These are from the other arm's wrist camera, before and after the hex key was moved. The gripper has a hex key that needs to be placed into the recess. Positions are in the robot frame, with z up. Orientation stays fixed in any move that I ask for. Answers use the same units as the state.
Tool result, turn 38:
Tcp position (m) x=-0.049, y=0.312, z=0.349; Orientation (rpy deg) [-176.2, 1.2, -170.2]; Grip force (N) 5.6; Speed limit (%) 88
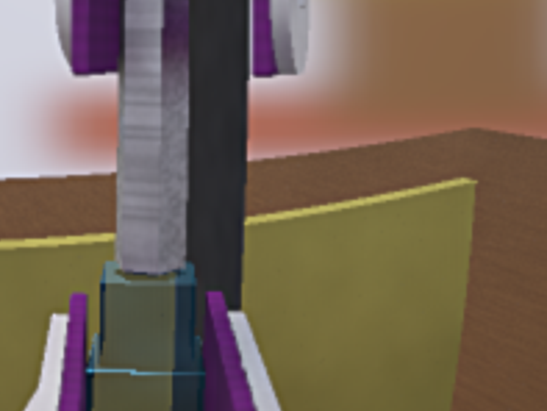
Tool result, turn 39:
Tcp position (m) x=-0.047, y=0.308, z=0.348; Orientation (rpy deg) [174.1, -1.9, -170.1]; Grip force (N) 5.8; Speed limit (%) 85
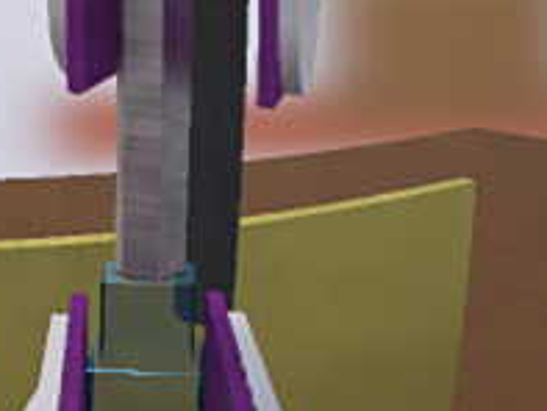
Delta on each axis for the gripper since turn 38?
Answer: x=0.002, y=-0.004, z=-0.001
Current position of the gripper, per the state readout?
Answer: x=-0.047, y=0.308, z=0.348
